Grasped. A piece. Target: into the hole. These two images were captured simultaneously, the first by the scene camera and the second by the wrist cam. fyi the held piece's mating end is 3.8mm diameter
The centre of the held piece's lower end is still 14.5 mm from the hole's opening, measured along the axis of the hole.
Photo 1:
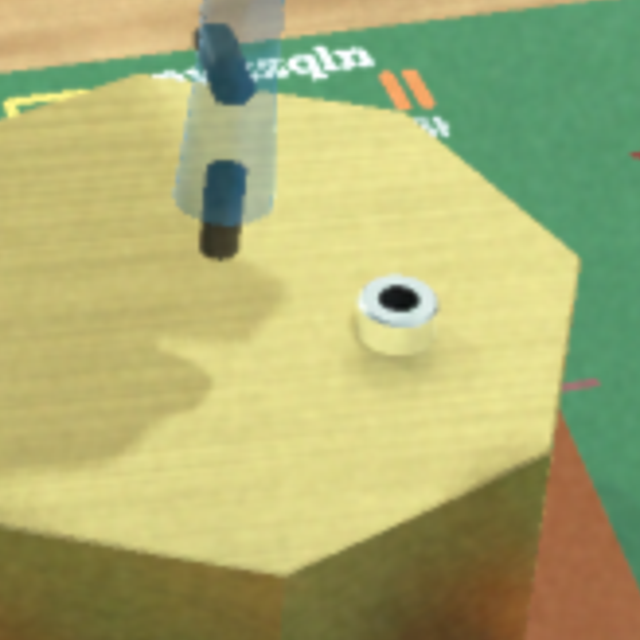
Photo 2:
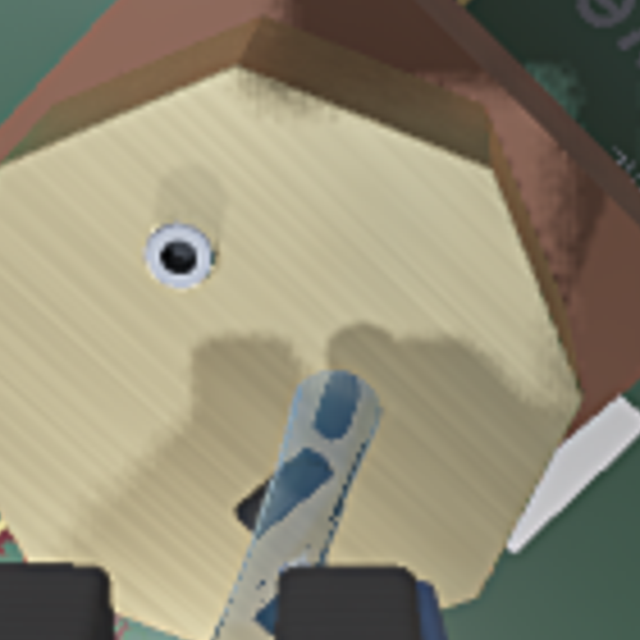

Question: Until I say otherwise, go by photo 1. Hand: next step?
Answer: Tilt the piece's tail end 2° left and 5° to the near side, pivoting on its tip. Move the piece 18 mm right and 13 mm to the far side. Then guide it straight in.
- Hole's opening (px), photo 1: [398, 298]
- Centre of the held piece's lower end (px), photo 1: [218, 249]
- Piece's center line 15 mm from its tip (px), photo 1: [232, 112]
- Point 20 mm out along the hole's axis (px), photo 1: [414, 137]
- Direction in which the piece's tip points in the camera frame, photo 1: [-0.09, 0.86, 0.50]
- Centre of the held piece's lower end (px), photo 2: [344, 386]
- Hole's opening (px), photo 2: [178, 257]
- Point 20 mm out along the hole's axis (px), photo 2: [148, 326]
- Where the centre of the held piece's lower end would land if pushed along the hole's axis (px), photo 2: [351, 333]
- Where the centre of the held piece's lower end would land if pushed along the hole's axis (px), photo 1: [213, 367]
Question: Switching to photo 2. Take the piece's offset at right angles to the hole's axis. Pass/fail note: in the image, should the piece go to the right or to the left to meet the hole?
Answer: To the left
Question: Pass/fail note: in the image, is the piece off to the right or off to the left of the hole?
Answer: Off to the right
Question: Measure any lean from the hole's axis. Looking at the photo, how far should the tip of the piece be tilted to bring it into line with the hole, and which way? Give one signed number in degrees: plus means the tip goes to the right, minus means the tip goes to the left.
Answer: -5°
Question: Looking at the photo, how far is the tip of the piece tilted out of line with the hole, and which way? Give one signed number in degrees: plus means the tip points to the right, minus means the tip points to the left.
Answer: 5°
